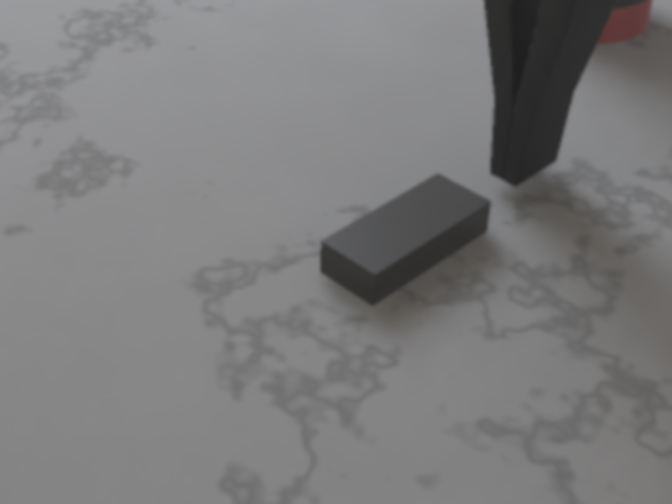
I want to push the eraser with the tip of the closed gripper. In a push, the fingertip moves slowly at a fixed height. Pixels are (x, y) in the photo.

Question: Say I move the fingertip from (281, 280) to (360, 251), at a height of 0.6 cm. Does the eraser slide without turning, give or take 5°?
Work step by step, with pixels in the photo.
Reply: In the photo, it goes mostly right.
The center of mass is at (407, 235).
The push's line passes through the center of mass.
Pushing right, through the center of mass, slides it with almost no turn.
Answer: Yes.
